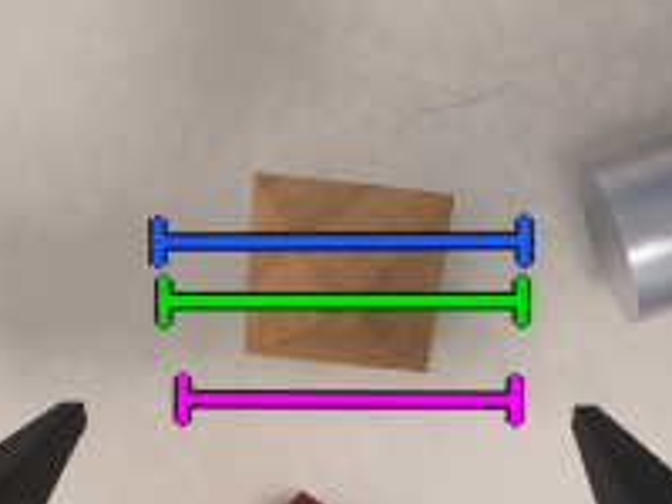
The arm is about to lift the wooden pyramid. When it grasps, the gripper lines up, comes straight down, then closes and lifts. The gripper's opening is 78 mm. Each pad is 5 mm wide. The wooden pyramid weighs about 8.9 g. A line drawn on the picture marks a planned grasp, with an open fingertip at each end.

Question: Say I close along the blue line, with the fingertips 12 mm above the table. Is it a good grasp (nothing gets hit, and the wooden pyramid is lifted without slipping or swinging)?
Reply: No.
